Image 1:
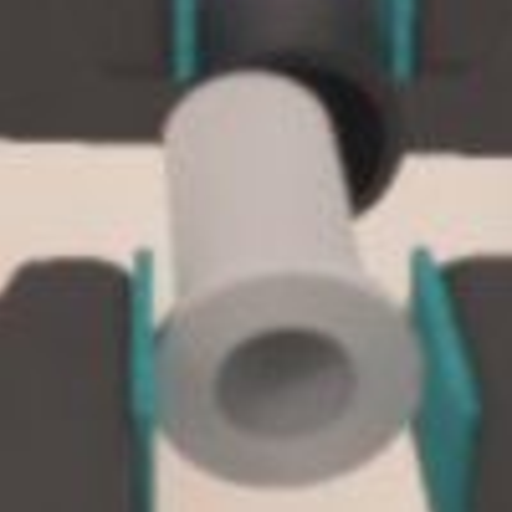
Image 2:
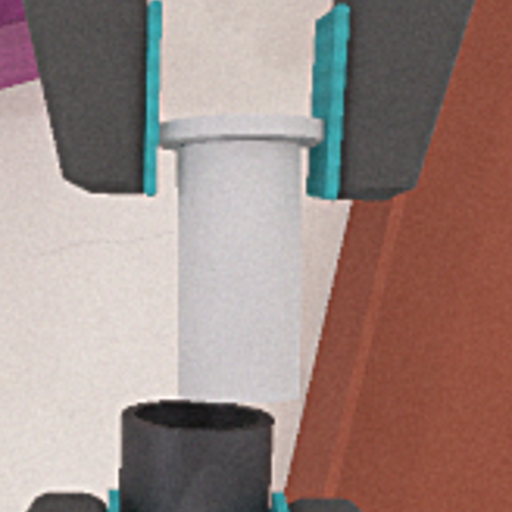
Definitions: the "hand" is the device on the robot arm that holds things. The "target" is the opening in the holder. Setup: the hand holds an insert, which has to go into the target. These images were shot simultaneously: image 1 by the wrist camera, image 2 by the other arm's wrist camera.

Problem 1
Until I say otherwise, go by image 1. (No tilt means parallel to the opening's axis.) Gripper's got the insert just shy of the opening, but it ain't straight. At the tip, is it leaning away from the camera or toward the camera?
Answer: Toward
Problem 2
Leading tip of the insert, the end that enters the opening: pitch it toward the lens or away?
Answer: Away
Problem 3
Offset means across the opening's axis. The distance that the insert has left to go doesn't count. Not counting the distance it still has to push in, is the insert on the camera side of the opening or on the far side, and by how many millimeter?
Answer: On the camera side, 2 mm.
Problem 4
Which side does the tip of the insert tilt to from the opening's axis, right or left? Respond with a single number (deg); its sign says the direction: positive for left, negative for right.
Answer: 1
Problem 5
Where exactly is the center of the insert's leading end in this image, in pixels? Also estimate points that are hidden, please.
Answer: (247, 147)
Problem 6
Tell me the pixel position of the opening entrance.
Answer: (299, 144)
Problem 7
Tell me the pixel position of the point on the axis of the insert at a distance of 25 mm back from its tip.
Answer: (279, 344)
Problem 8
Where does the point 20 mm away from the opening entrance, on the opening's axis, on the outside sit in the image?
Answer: (323, 270)
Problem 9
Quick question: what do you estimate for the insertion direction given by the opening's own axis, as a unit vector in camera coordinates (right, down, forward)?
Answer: [0.00, -0.41, 0.91]
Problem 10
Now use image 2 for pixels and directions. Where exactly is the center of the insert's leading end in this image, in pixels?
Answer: (238, 396)
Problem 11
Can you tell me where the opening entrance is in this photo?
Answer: (197, 415)
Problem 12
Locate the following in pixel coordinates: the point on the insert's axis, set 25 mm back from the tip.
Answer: (239, 165)
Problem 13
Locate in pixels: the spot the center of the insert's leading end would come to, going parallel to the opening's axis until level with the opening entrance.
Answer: (237, 418)
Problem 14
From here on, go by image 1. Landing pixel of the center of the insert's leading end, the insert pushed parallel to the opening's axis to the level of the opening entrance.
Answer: (245, 133)
